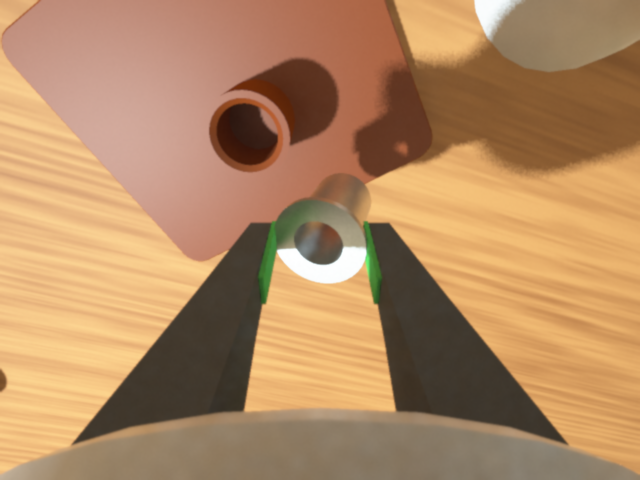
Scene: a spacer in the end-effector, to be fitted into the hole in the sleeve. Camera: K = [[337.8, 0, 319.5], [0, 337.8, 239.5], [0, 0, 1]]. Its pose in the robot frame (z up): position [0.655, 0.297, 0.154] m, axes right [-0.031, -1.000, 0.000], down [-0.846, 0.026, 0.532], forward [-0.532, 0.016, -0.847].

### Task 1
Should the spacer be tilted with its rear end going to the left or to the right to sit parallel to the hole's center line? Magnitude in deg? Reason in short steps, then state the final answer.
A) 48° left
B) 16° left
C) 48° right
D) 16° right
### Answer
Leading end at (342, 200)
30 mm back along its center line: (320, 240)
If it were straight, that would be at (348, 242)
The difference has a component of 27.4 px to the left
At about 3.23 px/mm, that's 27.4 / 3.23 = 8.5 mm
Its rear end leans asin(8.5 / 30) = 16° that way, so its leading end points to the right
Final answer: D
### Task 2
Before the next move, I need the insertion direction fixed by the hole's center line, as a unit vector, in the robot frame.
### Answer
[0.00, 0.00, -1.00]
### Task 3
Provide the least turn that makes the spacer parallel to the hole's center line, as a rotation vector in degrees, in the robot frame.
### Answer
[17, -1, 0]
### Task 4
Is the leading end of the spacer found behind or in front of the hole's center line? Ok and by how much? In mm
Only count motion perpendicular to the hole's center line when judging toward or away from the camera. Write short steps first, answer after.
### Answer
Leading end at (342, 200), hole at (246, 137)
Gap along the axis ≈ 3.3 mm
Pushed straight in, it lands at (342, 196)
Its miss has a component of 40.7 px away from the viewer
Scale that way ≈ 2.58 px/mm
Offset = 40.7 / 2.58 = 15.8 mm
Final answer: behind, 15.8 mm
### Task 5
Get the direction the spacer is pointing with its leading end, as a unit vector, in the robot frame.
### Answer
[-0.01, -0.29, -0.96]
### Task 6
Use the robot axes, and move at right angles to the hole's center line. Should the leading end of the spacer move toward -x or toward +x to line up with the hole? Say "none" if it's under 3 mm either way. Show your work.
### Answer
Move to the right ≈ -38.4 mm, along [-0.22, -0.98, 0.00]
Move away from the viewer ≈ -15.8 mm, along [-0.98, 0.22, 0.00]
x: -38.4 × -0.22 + -15.8 × -0.98 = 23.9 mm
Final answer: +x
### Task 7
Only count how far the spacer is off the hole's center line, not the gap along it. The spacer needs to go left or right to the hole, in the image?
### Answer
Left
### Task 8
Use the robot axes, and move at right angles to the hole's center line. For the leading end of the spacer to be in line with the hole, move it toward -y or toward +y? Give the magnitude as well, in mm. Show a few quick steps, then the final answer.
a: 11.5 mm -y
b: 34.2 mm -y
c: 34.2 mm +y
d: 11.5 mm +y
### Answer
Move to the right ≈ -38.4 mm, along [-0.22, -0.98, 0.00]
Move away from the viewer ≈ -15.8 mm, along [-0.98, 0.22, 0.00]
y: -38.4 × -0.98 + -15.8 × 0.22 = 34.2 mm
Final answer: c
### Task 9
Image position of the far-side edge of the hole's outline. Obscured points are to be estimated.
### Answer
(244, 166)
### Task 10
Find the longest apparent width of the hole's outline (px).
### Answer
66 px
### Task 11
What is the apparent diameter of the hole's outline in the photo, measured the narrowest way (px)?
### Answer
59 px
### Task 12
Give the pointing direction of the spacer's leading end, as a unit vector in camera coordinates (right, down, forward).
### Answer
[0.29, -0.51, 0.81]
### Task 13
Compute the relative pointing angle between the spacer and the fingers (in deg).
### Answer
17°
